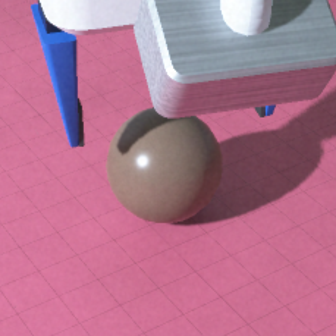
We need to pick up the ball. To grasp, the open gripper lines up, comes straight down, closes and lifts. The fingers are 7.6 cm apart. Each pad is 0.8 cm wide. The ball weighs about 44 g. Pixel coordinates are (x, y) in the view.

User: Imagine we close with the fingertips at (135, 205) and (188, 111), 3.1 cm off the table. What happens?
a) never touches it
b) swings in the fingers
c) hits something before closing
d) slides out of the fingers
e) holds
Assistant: e
